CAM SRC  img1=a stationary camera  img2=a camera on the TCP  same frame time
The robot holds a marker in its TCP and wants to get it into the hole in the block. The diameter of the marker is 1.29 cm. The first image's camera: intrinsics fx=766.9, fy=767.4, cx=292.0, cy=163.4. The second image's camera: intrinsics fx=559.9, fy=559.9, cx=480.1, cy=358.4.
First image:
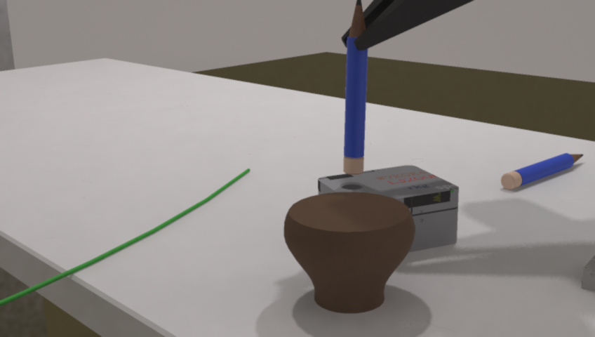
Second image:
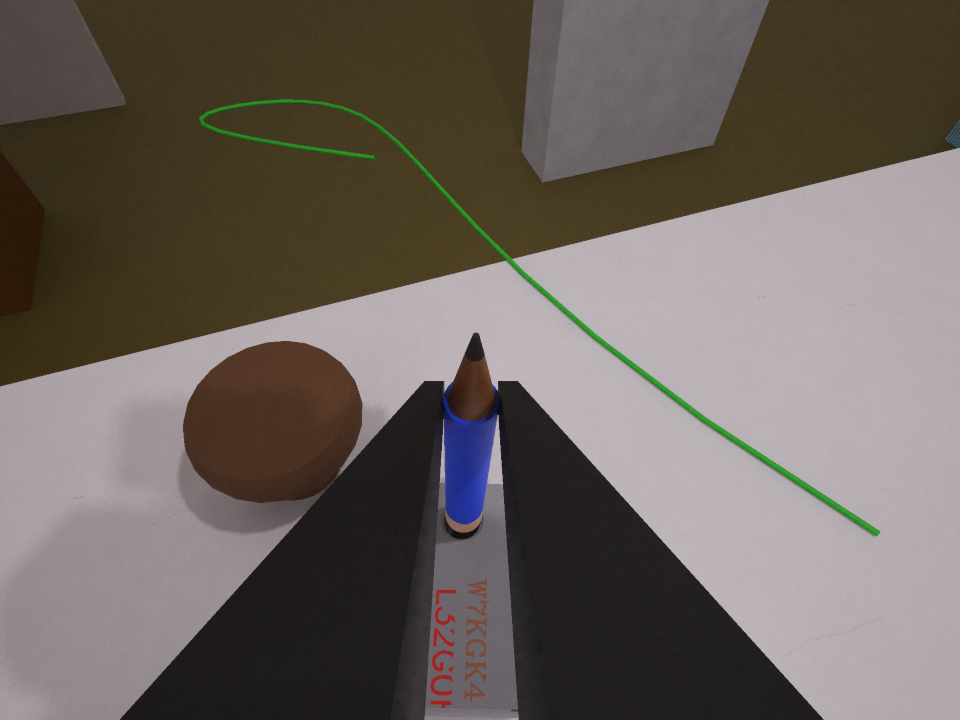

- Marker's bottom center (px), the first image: (353, 172)
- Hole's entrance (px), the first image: (352, 185)
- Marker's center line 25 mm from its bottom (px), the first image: (354, 134)
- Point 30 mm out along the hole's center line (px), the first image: (351, 140)
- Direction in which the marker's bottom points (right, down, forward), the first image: [-0.01, 0.98, 0.22]
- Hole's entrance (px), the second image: (462, 520)
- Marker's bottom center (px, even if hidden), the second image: (463, 515)
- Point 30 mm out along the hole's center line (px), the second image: (460, 487)
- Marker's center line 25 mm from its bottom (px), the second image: (465, 490)
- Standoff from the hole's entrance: 0.83 cm
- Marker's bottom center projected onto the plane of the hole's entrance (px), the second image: (463, 523)
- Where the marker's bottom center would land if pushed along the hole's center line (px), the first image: (353, 185)
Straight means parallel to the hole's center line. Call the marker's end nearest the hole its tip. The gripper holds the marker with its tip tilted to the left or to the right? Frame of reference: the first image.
The tip is tilted to the left.
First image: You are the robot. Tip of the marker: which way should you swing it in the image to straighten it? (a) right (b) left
a
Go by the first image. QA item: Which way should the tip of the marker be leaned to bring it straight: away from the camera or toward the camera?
The tip should be leaned 3° away from the camera.
